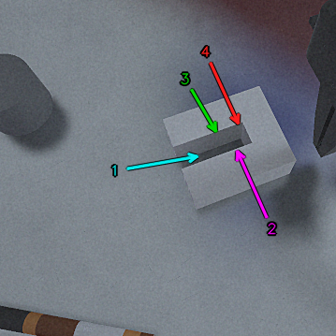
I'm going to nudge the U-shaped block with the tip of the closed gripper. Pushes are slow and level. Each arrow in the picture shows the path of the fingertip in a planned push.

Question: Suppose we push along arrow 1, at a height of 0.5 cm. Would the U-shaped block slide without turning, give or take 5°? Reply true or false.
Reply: true
